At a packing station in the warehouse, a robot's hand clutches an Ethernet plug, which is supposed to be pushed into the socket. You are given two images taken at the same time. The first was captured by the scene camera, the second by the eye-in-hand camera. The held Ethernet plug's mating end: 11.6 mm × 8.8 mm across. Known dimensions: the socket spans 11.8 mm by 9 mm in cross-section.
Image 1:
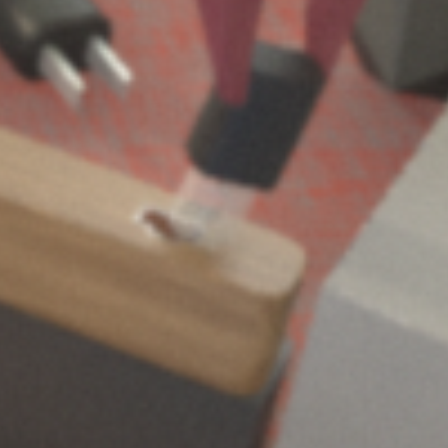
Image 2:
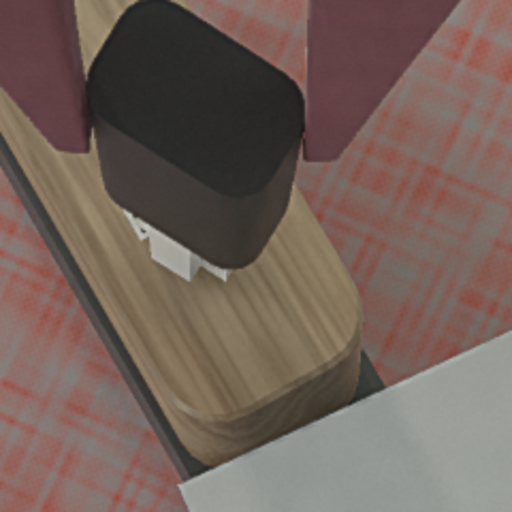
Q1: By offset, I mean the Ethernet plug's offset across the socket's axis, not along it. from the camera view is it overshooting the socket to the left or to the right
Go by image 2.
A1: to the right

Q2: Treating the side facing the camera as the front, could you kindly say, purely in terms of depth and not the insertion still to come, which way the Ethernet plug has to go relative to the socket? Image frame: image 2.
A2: Toward the back

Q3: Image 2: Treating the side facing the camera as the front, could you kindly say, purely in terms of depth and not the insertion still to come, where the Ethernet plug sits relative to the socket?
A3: In front of it

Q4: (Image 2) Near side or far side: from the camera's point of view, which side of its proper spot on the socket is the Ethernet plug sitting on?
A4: Near side

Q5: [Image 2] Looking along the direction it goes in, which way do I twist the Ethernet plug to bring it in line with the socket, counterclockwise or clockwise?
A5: Twist it 29.2° clockwise.

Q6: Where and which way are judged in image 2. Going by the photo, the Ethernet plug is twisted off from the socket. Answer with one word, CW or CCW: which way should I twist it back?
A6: CW

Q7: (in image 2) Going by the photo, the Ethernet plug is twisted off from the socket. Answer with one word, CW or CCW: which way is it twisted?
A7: CCW

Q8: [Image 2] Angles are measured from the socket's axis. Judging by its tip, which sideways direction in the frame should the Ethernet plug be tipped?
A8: Right

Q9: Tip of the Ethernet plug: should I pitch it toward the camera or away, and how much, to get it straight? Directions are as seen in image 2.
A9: Toward, 7.9°

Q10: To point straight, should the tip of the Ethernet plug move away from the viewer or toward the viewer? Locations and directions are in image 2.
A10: toward
